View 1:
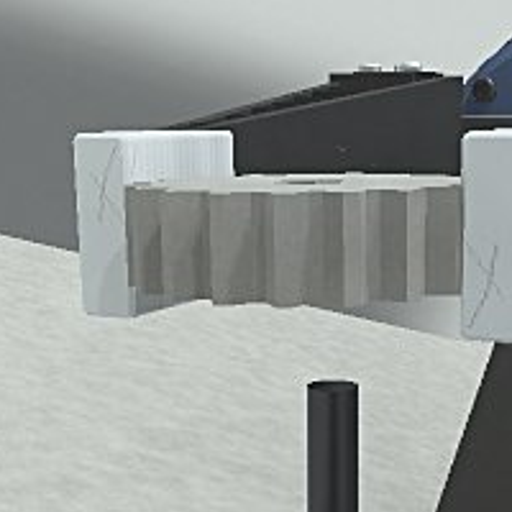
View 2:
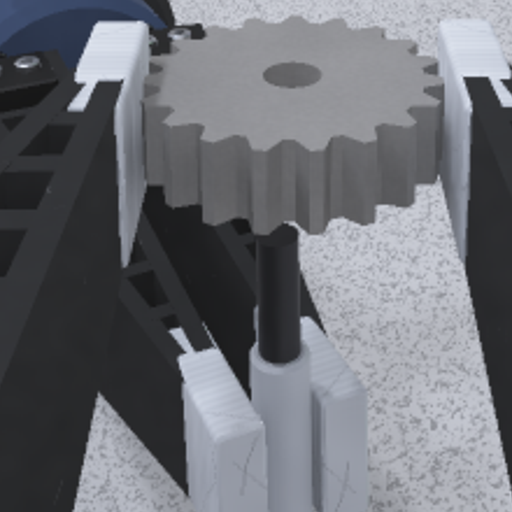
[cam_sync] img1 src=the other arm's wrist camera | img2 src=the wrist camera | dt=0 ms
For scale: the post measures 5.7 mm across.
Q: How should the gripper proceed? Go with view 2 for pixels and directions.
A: Move the gripped part 0.002 m left and 0.001 m toward the camera. Then push it straight on.
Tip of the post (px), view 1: (332, 385)
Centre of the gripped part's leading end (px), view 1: (310, 280)
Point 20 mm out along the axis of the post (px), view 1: (332, 202)
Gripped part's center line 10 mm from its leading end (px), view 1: (308, 186)
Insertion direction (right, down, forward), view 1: [0.00, 0.97, 0.24]
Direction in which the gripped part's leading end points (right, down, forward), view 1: [0.01, 0.97, 0.23]
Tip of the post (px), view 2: (277, 234)
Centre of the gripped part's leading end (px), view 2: (292, 149)
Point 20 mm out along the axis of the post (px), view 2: (273, 93)
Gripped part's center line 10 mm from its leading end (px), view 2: (292, 78)
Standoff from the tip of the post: 0.012 m
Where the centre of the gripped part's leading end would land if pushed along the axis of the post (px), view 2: (294, 229)
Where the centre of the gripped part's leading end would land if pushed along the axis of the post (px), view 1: (310, 385)
